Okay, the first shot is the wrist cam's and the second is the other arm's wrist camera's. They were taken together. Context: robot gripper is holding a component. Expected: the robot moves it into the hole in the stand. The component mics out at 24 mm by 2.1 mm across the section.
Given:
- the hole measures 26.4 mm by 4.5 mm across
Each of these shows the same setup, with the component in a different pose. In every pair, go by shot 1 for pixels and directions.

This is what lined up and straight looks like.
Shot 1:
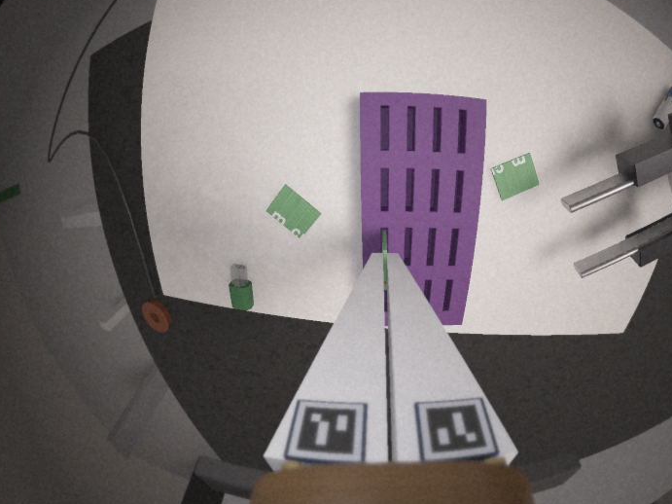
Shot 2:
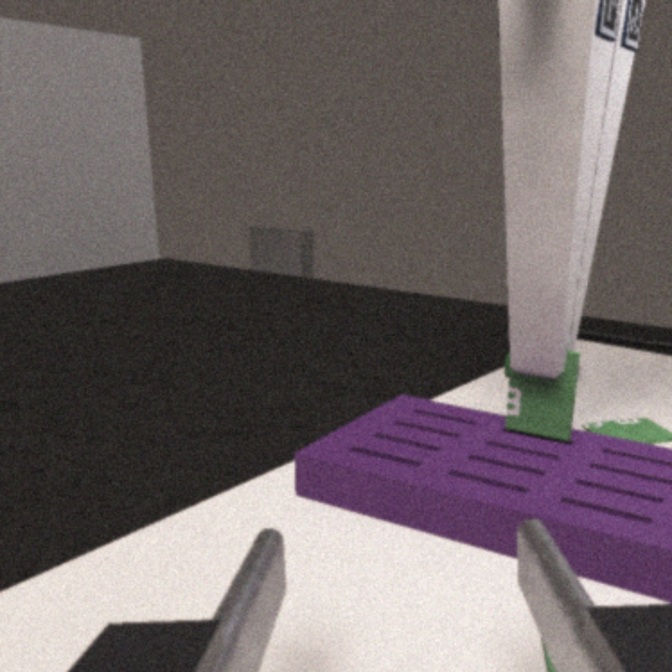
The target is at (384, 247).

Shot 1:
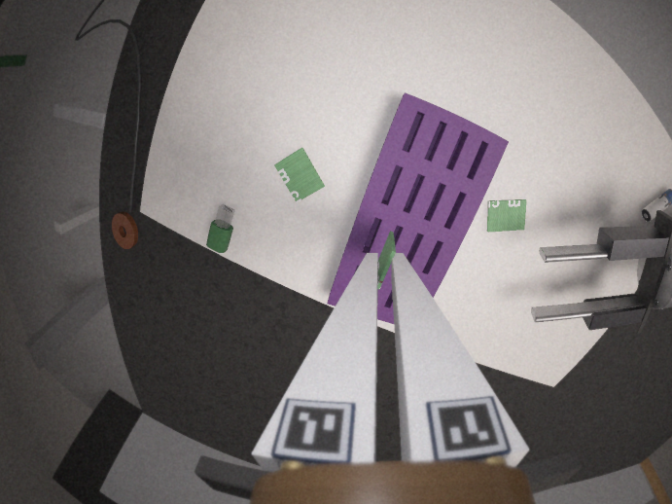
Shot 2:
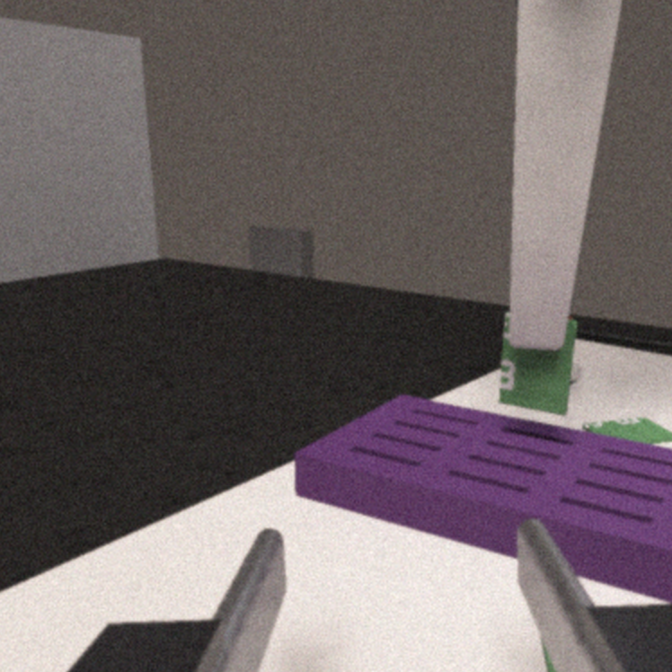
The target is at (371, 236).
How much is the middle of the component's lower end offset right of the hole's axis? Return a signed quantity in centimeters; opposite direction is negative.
0.9
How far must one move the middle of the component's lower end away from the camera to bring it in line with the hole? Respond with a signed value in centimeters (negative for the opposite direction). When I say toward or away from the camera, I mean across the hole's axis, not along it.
-0.3
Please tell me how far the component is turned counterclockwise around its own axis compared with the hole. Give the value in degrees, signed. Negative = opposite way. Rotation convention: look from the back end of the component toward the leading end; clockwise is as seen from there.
0
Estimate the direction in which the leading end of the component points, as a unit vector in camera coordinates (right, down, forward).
[0.00, -0.43, 0.90]
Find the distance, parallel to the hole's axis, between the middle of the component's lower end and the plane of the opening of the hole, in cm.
1.3 cm
